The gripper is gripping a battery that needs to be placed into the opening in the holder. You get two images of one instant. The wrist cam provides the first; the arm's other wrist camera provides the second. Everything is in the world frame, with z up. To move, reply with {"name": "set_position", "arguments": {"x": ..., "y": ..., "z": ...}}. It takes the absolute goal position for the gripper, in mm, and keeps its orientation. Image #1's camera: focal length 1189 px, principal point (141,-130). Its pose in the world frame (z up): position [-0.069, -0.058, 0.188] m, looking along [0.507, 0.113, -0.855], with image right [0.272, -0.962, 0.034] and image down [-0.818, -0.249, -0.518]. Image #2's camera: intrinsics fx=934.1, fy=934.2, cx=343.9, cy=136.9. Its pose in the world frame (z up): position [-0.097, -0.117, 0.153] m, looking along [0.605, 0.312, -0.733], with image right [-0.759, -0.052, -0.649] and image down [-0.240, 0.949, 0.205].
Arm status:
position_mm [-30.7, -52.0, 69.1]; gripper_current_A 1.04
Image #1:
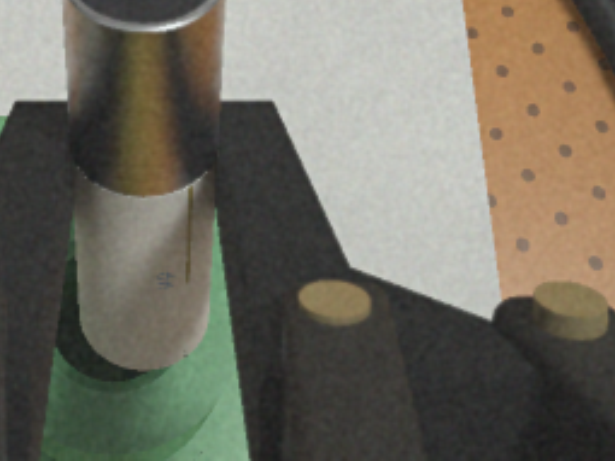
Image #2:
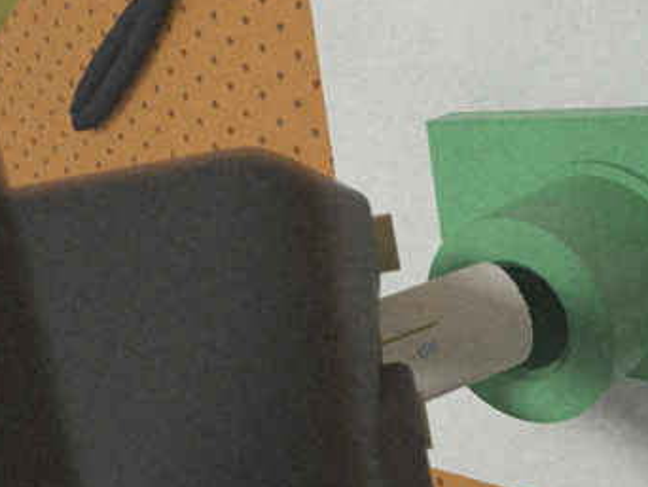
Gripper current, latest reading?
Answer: 1.04 A
